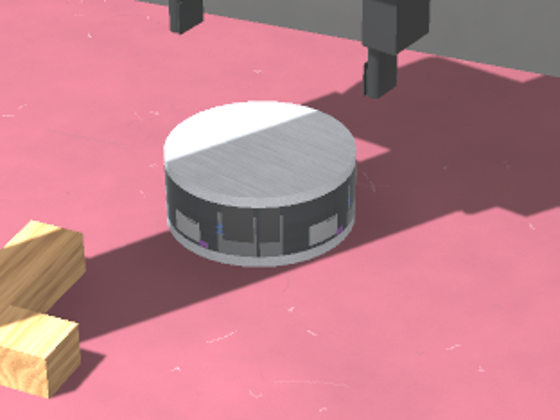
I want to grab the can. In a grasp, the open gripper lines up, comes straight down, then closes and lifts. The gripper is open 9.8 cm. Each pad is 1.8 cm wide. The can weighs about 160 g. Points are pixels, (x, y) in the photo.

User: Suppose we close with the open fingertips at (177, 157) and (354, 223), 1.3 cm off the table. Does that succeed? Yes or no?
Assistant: Yes
